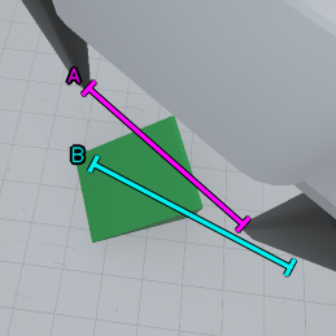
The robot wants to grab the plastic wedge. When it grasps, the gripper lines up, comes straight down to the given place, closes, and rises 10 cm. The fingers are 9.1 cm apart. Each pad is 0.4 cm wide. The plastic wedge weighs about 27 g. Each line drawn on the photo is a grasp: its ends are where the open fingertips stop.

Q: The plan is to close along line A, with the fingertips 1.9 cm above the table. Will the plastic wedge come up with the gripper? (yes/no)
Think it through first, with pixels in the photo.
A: Open fingertips: [88, 88] and [243, 224]
Way in: clear.
The fingers overlap it by 0.9 cm from their tips.
They meet a corner or a slope.
That's too steep for friction to hold.
Answer: no
